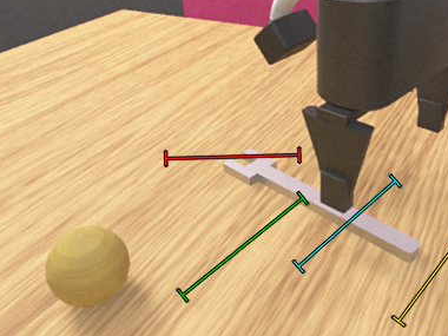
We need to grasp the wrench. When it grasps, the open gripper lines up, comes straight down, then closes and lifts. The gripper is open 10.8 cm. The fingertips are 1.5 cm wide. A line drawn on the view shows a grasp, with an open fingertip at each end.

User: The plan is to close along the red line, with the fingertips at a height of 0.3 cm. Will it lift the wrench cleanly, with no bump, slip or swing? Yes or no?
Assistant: No
